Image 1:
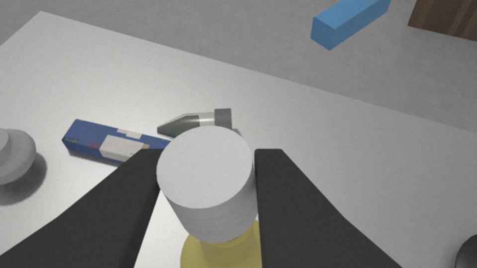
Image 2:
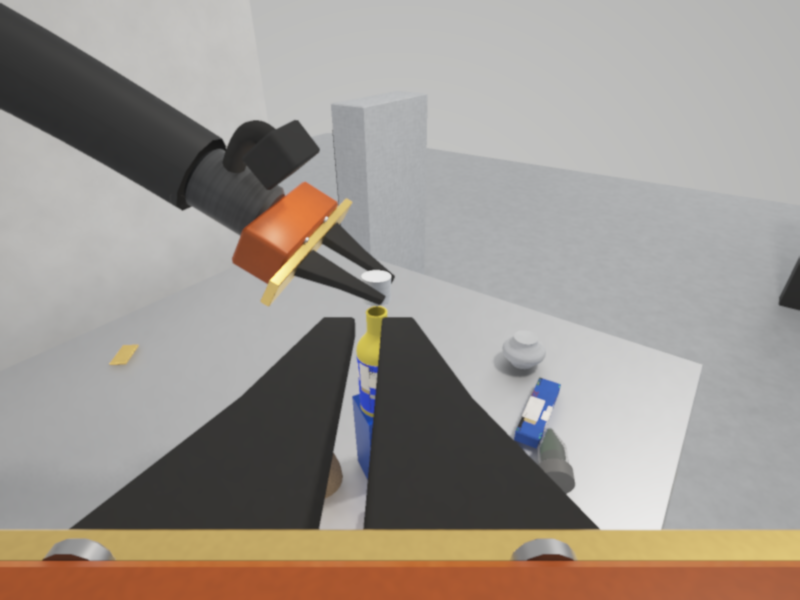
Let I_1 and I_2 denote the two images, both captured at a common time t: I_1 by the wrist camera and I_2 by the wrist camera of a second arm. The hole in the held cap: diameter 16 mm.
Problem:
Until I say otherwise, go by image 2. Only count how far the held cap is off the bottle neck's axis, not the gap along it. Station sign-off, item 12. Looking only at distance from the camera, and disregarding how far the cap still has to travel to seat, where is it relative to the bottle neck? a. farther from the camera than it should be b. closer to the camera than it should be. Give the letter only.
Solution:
a
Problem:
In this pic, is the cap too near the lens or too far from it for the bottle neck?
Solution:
Too far
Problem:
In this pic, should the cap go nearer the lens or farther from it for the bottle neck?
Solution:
Nearer
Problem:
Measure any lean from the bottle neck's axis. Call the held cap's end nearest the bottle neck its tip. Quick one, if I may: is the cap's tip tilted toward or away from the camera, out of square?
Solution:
Toward
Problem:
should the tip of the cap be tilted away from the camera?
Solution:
yes
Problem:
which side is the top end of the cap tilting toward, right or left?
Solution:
right
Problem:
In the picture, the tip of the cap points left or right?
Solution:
left
